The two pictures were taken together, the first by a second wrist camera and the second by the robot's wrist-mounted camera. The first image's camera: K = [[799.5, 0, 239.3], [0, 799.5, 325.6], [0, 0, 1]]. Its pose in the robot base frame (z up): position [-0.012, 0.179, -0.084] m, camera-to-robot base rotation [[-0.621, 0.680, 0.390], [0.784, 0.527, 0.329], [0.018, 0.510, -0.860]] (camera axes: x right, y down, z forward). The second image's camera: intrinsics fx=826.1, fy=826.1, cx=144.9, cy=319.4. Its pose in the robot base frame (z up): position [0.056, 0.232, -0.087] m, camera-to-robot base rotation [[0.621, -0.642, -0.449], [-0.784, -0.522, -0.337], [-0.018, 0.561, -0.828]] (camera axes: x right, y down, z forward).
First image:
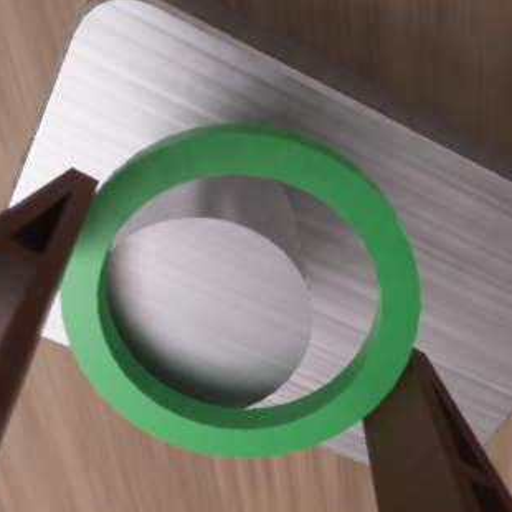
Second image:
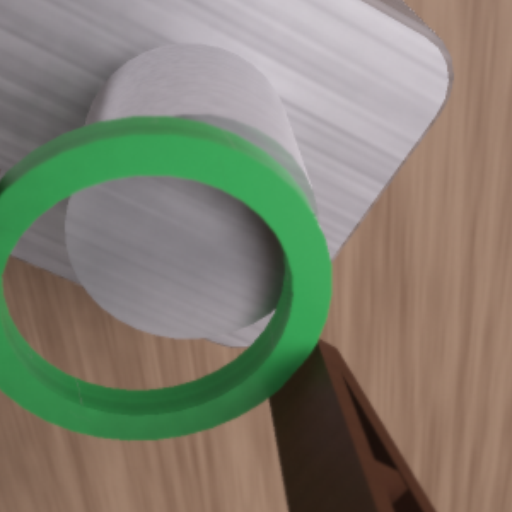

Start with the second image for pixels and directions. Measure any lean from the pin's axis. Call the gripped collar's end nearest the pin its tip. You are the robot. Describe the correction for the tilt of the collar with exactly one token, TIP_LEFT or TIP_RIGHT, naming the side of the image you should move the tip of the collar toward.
TIP_RIGHT
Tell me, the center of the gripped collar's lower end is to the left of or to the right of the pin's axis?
Left
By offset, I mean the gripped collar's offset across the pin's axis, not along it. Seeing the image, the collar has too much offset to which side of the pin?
The left
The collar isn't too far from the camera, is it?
Yes, it is.
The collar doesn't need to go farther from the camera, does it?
No, it doesn't.
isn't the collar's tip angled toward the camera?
yes
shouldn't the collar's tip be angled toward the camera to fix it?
no
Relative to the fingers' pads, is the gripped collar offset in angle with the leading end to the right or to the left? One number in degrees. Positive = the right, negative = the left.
-5.3
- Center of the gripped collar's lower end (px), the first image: [240, 295]
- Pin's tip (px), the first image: [198, 324]
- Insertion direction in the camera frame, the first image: [-0.02, -0.51, 0.86]
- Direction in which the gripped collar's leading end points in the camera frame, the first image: [0.06, -0.47, 0.88]
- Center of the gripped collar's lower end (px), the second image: [144, 284]
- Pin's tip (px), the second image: [191, 236]
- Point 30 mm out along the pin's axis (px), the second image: [202, 433]
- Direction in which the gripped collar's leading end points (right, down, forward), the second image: [-0.06, -0.60, 0.80]
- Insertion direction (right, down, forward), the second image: [0.02, -0.56, 0.83]
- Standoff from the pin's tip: 2 mm
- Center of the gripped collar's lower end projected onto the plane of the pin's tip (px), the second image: [145, 275]
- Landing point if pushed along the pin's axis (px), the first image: [240, 287]
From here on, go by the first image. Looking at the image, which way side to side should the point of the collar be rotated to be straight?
Left
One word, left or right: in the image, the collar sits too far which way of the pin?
right
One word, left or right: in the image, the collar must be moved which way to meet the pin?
left
